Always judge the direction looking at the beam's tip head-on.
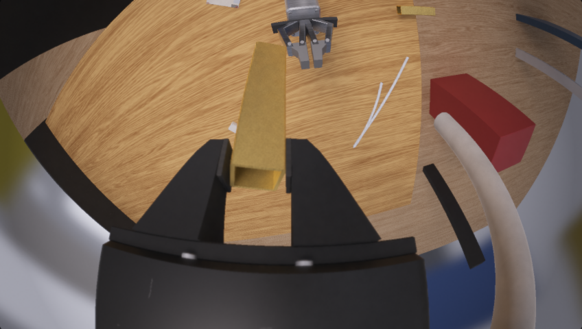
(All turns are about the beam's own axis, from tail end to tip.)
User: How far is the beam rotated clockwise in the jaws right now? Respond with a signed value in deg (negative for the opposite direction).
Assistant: -14
